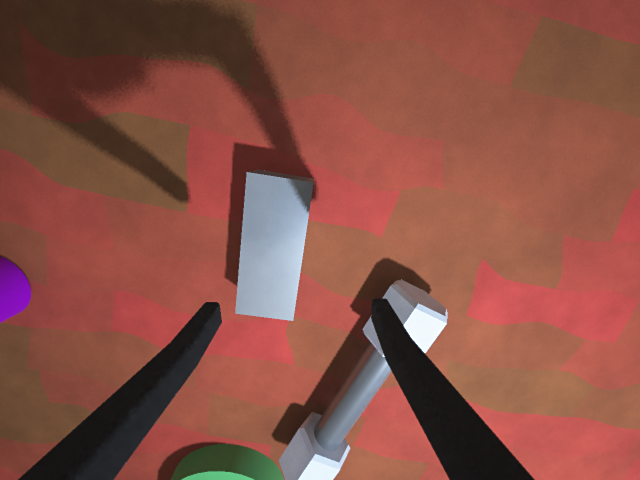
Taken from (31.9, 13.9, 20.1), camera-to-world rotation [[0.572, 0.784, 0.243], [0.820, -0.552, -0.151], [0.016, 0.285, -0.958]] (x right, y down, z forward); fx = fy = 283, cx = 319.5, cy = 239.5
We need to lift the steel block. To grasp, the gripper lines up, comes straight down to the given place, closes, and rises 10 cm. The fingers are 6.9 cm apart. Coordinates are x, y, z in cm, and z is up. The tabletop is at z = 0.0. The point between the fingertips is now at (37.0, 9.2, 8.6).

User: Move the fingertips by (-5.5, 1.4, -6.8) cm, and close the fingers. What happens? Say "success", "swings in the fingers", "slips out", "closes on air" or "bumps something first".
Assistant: swings in the fingers
